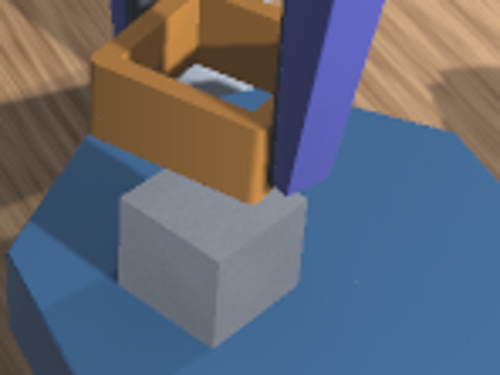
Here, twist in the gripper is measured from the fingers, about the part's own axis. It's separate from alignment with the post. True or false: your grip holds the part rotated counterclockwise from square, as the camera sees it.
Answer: True
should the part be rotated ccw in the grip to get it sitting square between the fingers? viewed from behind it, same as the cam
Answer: no
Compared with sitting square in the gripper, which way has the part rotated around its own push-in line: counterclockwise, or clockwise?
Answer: It has rotated counterclockwise, by 23 degrees.
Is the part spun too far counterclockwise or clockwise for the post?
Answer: Counterclockwise
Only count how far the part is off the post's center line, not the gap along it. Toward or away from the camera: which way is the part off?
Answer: Toward the camera
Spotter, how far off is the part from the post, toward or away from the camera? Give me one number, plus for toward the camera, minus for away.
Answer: +5.4 mm
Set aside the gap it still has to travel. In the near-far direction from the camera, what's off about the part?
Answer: It's too near the camera.
